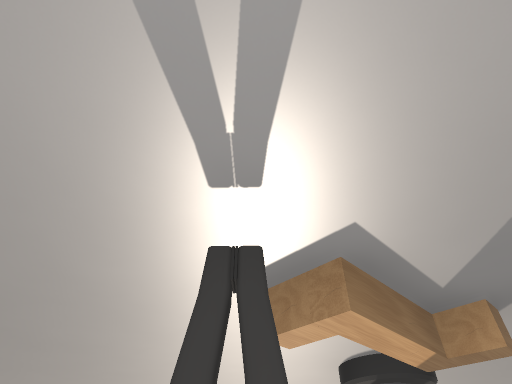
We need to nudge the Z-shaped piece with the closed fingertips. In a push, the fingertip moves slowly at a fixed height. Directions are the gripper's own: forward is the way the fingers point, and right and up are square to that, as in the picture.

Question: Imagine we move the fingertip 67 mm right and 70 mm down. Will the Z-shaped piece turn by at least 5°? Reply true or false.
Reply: false

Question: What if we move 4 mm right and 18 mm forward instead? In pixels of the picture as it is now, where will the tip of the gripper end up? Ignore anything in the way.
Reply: [245, 218]

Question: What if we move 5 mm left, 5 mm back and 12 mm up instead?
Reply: [219, 249]
